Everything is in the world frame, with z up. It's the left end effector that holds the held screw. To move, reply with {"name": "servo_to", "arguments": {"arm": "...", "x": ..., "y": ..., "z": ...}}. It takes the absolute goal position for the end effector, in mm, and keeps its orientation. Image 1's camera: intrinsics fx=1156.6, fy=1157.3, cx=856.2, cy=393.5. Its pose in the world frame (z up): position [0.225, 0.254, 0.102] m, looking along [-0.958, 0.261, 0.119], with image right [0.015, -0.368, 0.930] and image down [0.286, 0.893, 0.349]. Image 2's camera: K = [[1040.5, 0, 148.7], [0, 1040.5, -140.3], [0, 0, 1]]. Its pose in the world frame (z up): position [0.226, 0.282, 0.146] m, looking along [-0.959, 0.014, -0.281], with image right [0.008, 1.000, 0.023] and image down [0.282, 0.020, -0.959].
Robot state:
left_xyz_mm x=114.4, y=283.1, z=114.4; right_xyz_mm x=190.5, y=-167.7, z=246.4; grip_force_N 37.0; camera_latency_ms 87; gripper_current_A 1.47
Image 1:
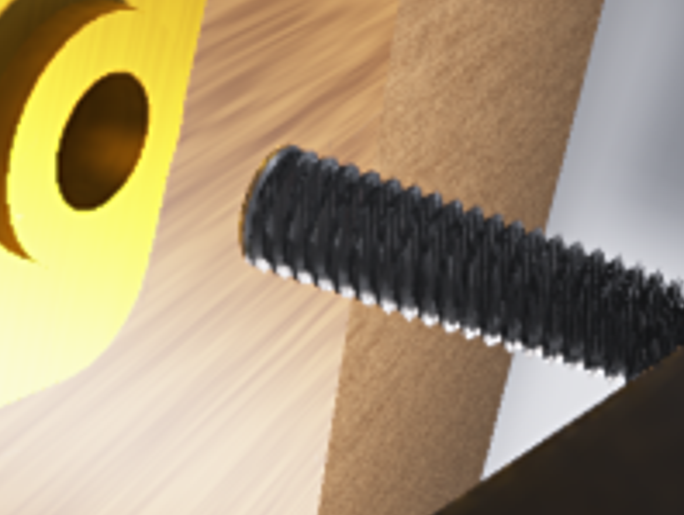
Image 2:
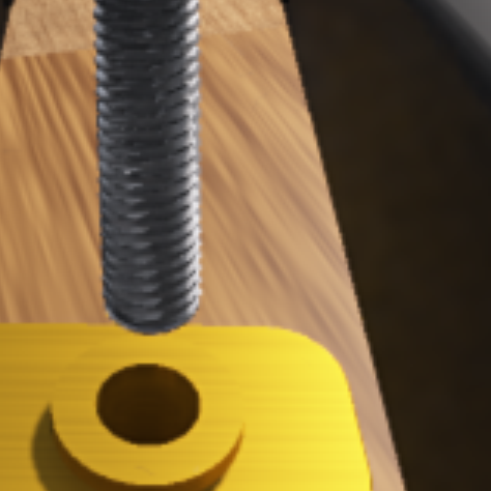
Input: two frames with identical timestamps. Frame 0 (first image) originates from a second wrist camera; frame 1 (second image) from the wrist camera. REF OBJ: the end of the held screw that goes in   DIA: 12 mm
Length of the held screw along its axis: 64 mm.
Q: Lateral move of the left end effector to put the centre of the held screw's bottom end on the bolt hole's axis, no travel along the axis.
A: {"name": "servo_to", "arguments": {"arm": "left", "x": 114.4, "y": 283.0, "z": 114.4}}
